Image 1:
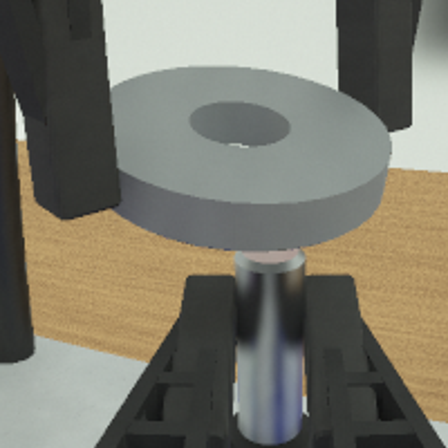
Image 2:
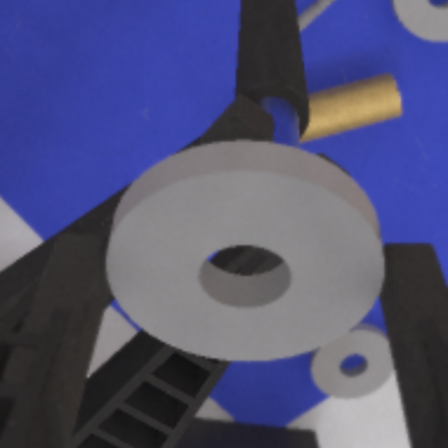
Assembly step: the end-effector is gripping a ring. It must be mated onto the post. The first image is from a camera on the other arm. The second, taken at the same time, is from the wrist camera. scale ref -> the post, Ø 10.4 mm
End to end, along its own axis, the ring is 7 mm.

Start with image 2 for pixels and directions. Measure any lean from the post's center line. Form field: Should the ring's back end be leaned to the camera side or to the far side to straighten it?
The back end should be leaned 9.9° to the camera side.
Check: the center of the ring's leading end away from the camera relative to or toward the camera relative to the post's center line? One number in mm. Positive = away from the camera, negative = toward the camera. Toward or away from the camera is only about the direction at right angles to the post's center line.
-2
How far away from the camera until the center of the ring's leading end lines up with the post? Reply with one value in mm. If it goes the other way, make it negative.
2
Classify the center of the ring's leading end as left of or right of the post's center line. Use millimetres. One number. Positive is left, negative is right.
5
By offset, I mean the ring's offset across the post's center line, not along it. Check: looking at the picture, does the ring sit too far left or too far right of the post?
Too far left
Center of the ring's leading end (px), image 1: (235, 167)
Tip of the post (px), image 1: (270, 250)
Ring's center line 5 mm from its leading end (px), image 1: (238, 134)
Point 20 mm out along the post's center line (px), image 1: (270, 117)
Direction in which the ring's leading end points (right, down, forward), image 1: [-0.11, 0.85, 0.51]
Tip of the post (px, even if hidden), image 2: (274, 207)
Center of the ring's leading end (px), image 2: (245, 245)
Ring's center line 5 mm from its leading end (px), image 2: (245, 269)
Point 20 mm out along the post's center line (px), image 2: (276, 282)
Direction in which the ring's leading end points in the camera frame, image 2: [0.03, -0.64, 0.77]
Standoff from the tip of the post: 13 mm
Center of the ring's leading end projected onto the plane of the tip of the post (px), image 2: (247, 198)
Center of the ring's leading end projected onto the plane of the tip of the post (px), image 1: (237, 254)
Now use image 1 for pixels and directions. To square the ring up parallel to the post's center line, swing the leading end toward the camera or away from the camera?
Toward
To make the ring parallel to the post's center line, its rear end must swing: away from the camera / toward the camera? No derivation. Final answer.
Away
